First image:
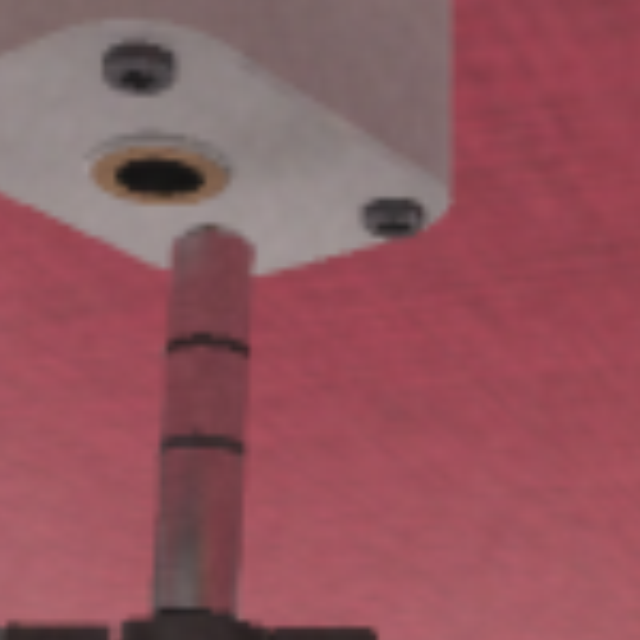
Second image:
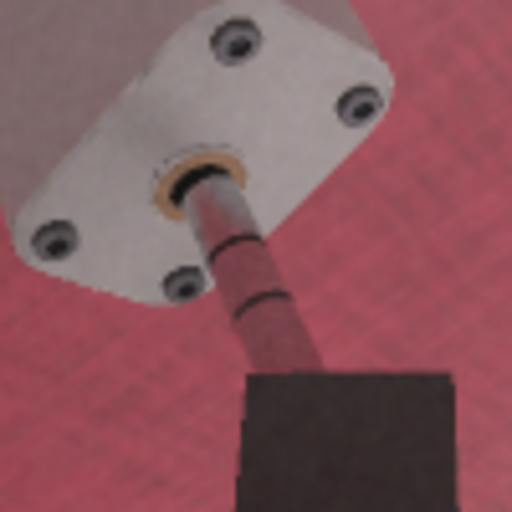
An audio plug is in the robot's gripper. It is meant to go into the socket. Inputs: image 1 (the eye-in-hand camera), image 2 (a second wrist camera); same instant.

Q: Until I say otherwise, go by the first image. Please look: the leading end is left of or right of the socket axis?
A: right

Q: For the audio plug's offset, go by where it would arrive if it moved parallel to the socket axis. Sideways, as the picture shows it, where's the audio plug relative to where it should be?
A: Too far right
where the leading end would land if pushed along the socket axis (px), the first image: [217, 179]
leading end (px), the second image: [208, 192]
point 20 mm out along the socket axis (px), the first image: [142, 427]
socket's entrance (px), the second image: [200, 187]
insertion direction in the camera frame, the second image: [-0.44, -0.70, 0.56]
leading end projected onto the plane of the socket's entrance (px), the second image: [194, 160]
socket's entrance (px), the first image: [159, 177]

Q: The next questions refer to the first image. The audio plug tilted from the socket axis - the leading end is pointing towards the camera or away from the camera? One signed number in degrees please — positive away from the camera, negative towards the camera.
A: 0
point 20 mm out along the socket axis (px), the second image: [264, 328]
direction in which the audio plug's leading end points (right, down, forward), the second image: [-0.44, -0.70, 0.56]
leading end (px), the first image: [213, 236]
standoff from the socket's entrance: 4.8 mm
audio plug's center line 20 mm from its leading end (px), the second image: [275, 340]

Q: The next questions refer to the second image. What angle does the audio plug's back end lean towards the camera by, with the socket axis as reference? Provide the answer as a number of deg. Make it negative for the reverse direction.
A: 0

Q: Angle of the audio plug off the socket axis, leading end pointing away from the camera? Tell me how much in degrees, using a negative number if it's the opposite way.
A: 0
